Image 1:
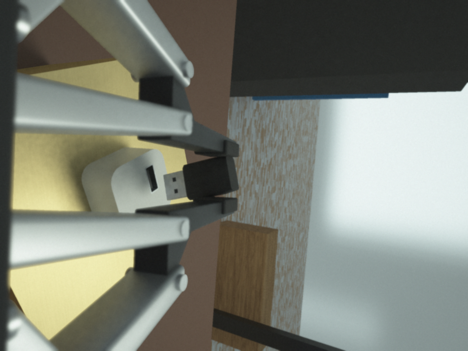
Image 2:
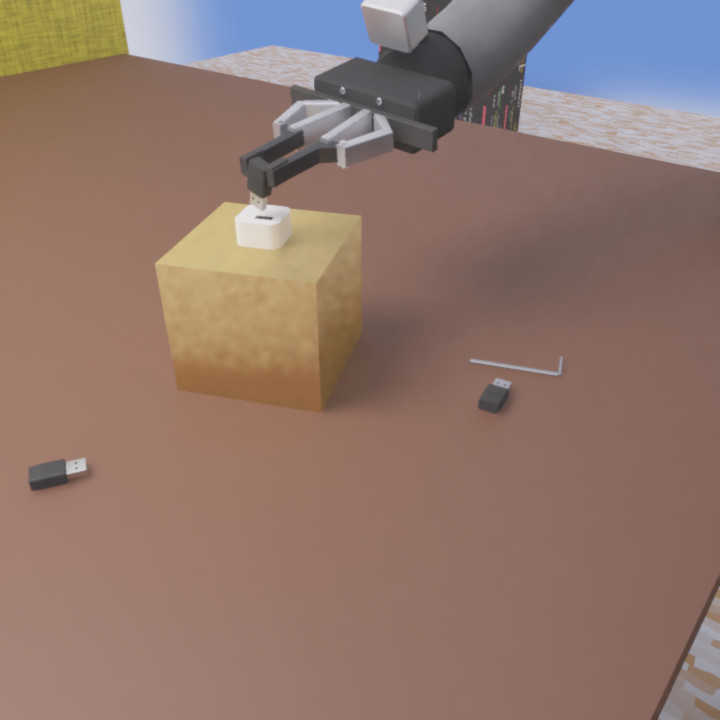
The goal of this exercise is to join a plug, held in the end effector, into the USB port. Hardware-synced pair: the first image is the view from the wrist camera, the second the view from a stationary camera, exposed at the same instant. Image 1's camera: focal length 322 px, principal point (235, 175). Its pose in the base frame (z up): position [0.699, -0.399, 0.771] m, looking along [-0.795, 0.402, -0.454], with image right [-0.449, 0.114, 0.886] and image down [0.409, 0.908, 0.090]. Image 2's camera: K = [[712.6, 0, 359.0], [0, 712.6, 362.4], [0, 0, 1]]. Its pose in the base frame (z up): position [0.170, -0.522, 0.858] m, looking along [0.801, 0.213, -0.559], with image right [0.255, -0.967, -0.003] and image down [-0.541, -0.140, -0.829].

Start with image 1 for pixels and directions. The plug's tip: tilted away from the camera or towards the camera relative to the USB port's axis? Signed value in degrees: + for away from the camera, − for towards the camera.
-3
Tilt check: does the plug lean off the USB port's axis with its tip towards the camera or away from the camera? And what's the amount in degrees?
Towards, 3 degrees
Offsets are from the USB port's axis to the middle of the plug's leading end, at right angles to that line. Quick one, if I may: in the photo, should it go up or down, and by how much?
Up, 3.2 mm
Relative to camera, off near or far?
Far
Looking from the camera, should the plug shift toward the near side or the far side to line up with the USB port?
Near side
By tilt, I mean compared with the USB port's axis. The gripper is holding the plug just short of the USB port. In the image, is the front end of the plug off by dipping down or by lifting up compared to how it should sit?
down
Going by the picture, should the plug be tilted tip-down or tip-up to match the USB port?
tip-up
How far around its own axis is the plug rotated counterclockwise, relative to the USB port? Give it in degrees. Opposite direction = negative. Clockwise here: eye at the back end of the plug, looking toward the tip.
-26
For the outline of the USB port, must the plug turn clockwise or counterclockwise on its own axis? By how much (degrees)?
Counterclockwise, 26 degrees
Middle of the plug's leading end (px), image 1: (167, 187)
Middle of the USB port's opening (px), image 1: (152, 178)
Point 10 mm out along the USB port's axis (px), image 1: (168, 180)
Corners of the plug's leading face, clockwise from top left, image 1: (162, 174), (168, 175), (172, 200), (166, 200)
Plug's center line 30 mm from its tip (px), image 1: (225, 174)
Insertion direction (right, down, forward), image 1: [-0.89, -0.09, 0.45]
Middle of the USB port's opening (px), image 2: (264, 217)
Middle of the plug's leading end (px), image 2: (257, 206)
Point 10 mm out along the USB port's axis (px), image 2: (263, 203)
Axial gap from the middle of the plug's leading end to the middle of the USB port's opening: 0.0081 m
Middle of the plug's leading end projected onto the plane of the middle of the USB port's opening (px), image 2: (258, 217)
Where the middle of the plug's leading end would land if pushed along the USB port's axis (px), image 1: (154, 185)
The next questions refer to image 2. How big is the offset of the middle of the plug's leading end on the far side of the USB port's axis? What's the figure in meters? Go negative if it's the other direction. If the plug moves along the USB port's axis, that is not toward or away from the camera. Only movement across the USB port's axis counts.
0.0014
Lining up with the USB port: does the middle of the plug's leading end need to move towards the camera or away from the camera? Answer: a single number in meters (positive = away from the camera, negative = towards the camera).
-0.0014
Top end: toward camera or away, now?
toward
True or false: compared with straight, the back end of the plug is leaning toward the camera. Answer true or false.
true
